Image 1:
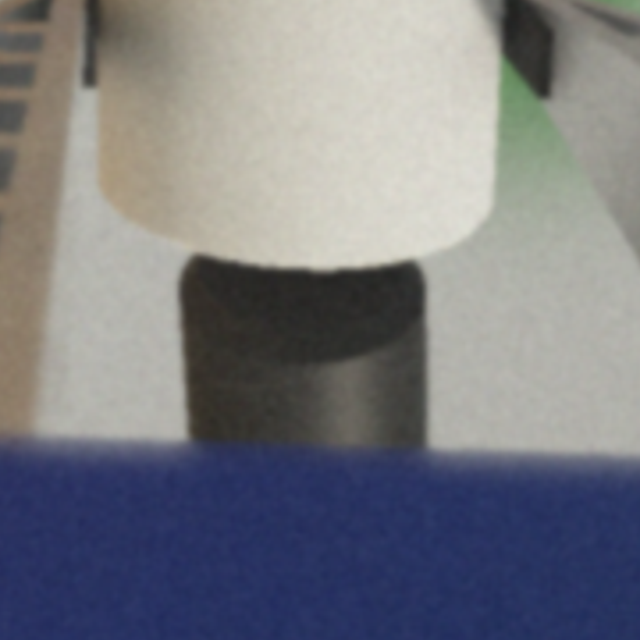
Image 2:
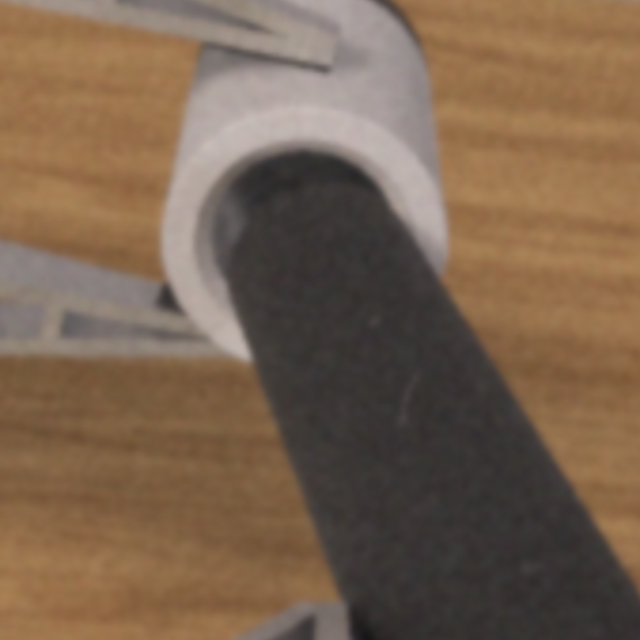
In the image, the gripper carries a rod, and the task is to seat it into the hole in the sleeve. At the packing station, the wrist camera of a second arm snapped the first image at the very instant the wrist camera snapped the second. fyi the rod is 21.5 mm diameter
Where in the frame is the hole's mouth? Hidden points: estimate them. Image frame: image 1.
(292, 183)
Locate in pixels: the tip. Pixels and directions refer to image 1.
(300, 266)
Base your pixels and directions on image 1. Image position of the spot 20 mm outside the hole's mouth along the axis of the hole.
(285, 399)
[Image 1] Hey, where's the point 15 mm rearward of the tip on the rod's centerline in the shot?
(305, 407)
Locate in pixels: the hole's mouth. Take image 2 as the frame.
(304, 245)
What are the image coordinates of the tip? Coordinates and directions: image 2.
(319, 267)
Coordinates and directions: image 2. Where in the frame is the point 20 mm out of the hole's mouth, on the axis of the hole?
(301, 317)
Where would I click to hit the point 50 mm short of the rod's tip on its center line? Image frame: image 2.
(416, 463)
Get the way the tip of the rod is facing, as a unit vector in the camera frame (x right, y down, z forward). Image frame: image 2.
[-0.14, -0.43, 0.89]
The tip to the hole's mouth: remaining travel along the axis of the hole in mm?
8.3 mm
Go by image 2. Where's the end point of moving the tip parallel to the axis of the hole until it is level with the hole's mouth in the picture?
(319, 239)
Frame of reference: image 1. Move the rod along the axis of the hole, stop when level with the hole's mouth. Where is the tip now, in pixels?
(303, 176)
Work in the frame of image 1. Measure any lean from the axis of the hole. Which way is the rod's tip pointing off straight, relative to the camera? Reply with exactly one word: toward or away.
toward
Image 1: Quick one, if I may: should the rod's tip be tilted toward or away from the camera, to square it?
Away
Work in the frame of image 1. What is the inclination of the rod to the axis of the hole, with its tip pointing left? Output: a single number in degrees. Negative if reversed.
3
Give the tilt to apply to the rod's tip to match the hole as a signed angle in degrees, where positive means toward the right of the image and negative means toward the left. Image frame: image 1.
+3°
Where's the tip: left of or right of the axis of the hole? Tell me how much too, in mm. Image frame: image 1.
Right, 0.9 mm
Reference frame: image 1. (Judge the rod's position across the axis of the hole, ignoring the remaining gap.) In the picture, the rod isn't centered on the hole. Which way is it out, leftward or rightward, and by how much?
Rightward, 0.9 mm
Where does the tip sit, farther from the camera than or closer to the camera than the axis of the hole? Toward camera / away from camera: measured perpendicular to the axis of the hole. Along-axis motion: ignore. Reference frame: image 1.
Farther
